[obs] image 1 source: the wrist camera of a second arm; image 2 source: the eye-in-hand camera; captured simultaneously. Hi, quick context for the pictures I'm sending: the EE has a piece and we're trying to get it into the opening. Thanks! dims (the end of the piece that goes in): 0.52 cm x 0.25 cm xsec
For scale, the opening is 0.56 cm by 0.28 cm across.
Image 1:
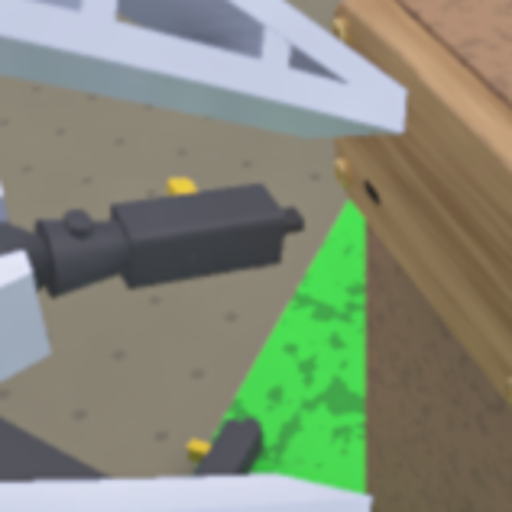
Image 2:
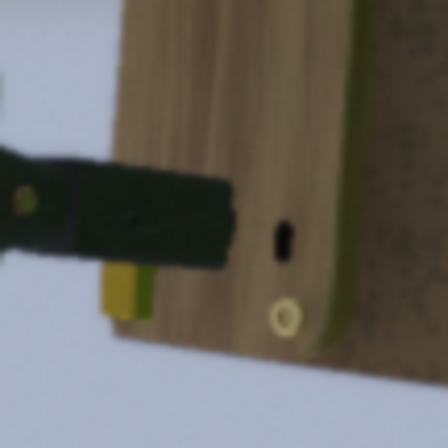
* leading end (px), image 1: [298, 218]
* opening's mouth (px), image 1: [372, 192]
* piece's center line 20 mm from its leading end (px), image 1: [173, 238]
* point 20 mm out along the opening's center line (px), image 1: [252, 226]
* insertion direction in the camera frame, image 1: [0.90, -0.29, 0.32]
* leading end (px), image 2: [228, 226]
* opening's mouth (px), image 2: [283, 242]
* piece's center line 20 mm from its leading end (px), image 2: [104, 212]
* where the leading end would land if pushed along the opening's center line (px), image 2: [283, 230]
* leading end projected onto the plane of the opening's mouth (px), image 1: [376, 196]
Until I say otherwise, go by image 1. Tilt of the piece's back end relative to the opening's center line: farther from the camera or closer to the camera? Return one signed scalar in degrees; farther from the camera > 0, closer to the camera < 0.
-7
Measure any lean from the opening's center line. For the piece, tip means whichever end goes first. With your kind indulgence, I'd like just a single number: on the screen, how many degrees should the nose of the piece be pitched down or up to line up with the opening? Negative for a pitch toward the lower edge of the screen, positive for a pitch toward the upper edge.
+7°
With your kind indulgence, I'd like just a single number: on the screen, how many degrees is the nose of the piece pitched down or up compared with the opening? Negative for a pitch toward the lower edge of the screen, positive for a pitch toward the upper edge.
-7°
